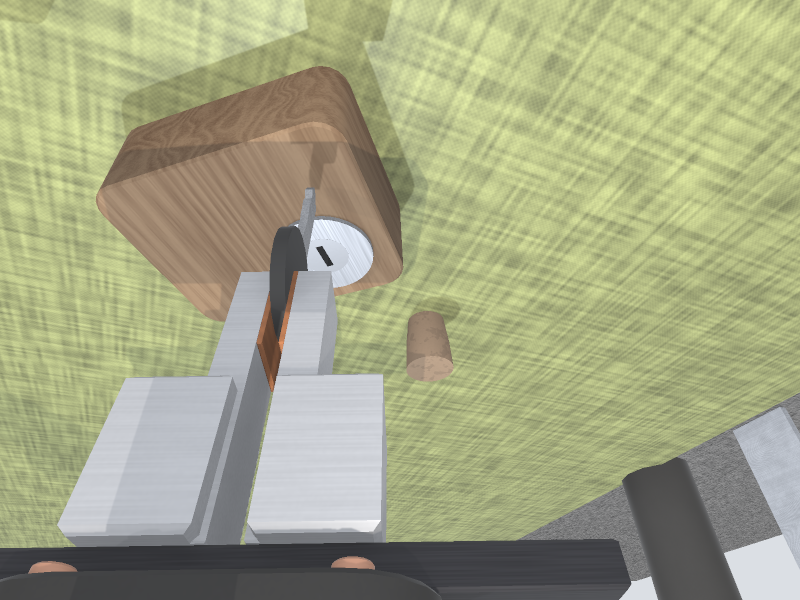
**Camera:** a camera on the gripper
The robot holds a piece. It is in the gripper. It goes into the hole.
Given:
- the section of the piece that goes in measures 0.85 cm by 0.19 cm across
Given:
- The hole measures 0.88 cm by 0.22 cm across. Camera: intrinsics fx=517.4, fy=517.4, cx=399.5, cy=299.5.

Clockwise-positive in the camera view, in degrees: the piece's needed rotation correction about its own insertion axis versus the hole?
-17.2°
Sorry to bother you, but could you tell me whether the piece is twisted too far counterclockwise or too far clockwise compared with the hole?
Clockwise
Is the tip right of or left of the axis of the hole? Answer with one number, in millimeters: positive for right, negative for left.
-5.4
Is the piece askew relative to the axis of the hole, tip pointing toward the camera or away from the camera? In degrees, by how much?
6.4° away
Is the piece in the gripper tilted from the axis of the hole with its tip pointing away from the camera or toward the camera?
away
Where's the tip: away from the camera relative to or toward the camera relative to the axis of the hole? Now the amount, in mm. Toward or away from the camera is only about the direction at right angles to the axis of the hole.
25.0 mm toward
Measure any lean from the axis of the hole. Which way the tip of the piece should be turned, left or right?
It should be turned to the left.
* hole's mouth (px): (324, 256)
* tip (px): (311, 191)
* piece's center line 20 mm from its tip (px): (301, 237)
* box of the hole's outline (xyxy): [315, 245, 333, 266]
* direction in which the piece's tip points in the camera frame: [-0.01, -0.69, 0.73]
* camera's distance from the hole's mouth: 15.9 cm
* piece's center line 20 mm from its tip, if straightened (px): (305, 244)
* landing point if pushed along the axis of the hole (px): (311, 188)
